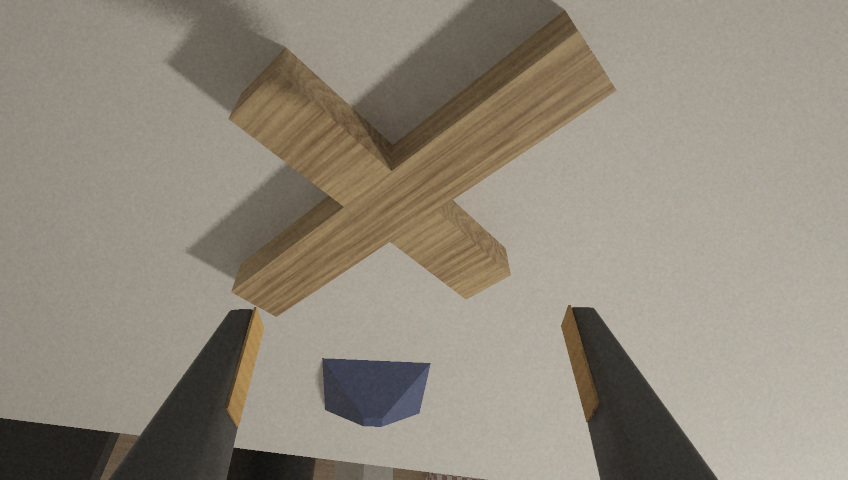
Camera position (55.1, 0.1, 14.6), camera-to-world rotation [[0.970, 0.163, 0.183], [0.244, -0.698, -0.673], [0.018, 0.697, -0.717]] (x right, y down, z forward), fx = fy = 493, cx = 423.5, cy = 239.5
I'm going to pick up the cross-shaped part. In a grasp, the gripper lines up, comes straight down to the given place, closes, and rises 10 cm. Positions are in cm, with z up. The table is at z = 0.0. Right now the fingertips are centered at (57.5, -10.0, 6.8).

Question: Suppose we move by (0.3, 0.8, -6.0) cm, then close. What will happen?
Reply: A finger hits the cross-shaped part on the way in.

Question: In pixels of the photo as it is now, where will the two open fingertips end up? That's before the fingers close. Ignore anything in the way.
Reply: (310, 158) and (544, 158)

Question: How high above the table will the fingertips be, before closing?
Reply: 0.8 cm
